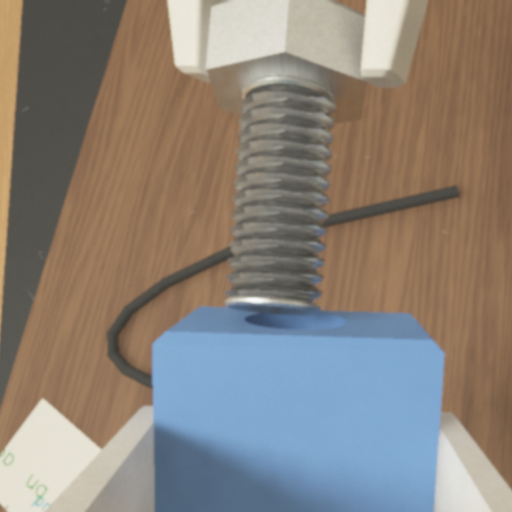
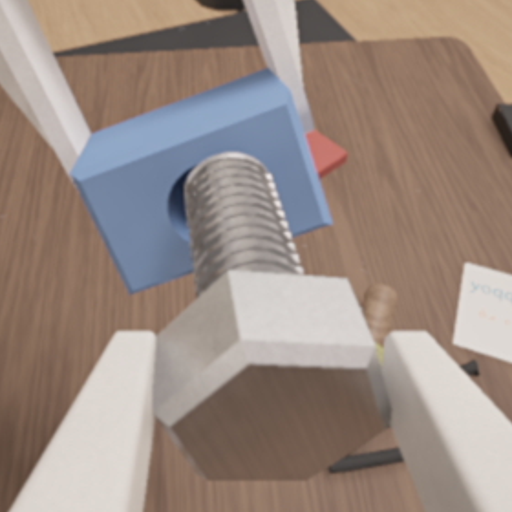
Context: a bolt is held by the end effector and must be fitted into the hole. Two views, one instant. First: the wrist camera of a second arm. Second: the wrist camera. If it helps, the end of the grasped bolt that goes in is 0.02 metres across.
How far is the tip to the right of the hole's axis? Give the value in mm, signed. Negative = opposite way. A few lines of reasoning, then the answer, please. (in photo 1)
Tip at [273, 310], hole at [296, 319]
Gap along the axis ≈ 2.4 mm
Pushed straight in, it lands at [272, 322]
Its miss has a component of 23.3 px to the left
Scale that way ≈ 4.92 px/mm
Offset = 23.3 / 4.92 = 4.7 mm
=> -4.7
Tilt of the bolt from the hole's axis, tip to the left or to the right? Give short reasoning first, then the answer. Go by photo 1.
Tip at [273, 310]
50 mm back along its center line: [291, 71]
If it were straight, that would be at [278, 46]
The difference has a component of 13.1 px to the right
At about 5.1 px/mm, that's 13.1 / 5.1 = 2.6 mm
Its tail end leans asin(2.6 / 50) = 3° that way, so its tip points to the left
=> left
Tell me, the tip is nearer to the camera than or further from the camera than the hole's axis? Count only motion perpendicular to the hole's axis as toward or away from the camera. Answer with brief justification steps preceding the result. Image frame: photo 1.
Photo 1: tip at [273, 310], hole at [296, 319]
Photo 2: tip at [227, 188], hole at [213, 206]
Let g be the gap along the axis, d the offset away from photo 1's camera, and s the offset to the right in photo 1
s ≈ -4.7 mm
In photo 1 it looks 1.8 mm out along the axis: 0.98 g + 0.17 d = 1.8
In photo 2 it looks -3.4 mm out along the axis: 0.38 g + 0.89 d + 0.25 s = -3.4
Solving: g = 2.5 mm, d = -3.5 mm
=> nearer
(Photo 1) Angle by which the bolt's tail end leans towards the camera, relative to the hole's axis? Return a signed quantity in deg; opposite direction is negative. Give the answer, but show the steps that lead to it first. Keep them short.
If it were straight, the bolt would be seen about 81° from end-on
It's seen about 95° from end-on
Its tail end leans 95 - 81 = 14° further from the camera, so its tip points nearer to the camera
=> -14
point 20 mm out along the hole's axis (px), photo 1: [298, 222]
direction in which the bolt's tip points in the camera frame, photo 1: [-0.07, 0.99, -0.09]
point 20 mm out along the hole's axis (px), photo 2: [219, 244]
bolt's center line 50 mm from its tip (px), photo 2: [269, 375]
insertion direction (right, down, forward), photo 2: [-0.05, -0.38, 0.93]
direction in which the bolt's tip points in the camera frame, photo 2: [-0.10, -0.59, 0.80]
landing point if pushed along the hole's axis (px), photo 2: [226, 184]
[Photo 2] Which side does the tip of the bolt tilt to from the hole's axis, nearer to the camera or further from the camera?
nearer
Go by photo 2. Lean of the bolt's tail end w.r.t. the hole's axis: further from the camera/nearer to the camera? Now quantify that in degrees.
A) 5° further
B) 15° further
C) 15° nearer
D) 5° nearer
B
